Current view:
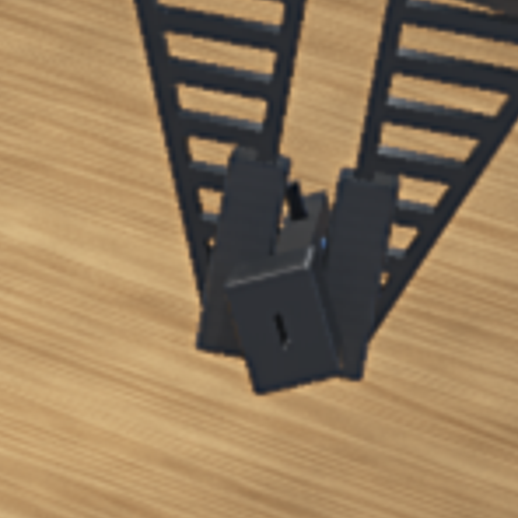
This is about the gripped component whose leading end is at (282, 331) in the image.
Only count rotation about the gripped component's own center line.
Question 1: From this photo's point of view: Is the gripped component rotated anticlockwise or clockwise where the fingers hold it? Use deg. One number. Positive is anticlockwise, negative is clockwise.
26

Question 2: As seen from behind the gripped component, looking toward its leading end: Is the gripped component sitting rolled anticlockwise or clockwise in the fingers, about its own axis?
Clockwise
